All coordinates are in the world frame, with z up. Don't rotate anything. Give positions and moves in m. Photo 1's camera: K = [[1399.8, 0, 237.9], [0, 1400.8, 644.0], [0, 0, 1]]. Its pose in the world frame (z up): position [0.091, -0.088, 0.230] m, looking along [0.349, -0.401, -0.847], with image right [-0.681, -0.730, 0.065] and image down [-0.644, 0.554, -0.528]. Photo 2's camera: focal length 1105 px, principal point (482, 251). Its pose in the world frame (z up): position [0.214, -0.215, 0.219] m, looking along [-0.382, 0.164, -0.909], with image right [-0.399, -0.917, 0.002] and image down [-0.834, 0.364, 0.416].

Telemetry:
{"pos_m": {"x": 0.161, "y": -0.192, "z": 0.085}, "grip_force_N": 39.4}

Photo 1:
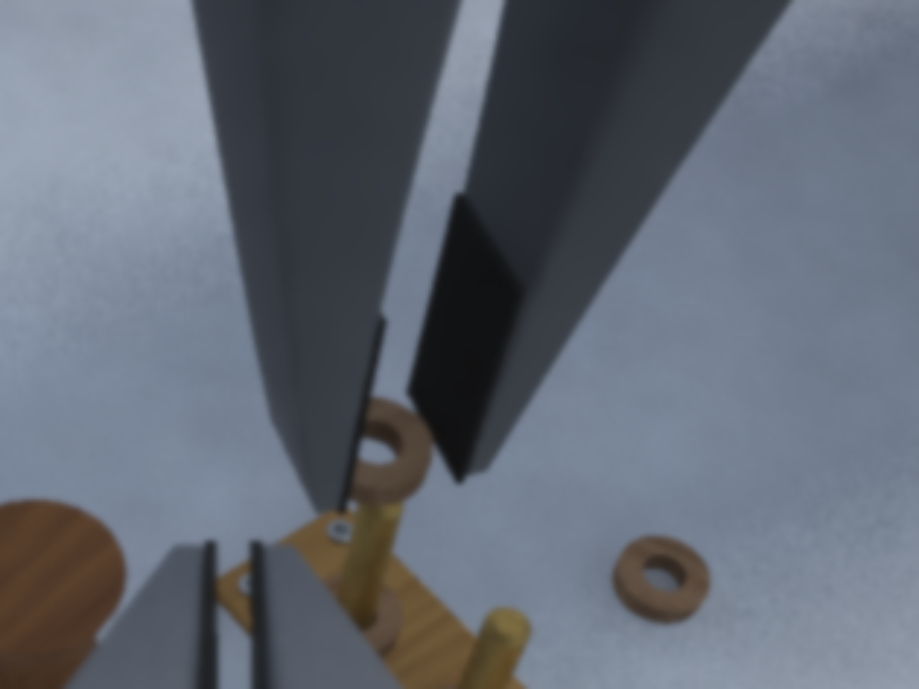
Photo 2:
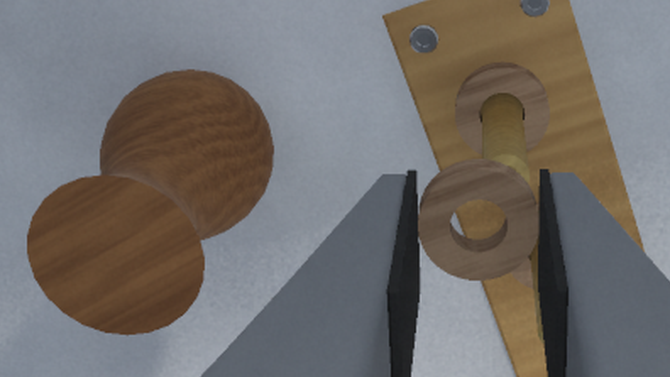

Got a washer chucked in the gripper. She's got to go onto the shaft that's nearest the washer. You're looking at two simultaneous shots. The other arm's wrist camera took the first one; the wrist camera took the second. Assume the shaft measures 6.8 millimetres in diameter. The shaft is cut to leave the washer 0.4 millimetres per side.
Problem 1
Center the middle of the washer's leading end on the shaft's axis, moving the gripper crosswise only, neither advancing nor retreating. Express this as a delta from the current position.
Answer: {"x": -0.001, "y": -0.004, "z": 0.000}
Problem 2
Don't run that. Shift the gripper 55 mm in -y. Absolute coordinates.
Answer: {"x": 0.161, "y": -0.247, "z": 0.085}
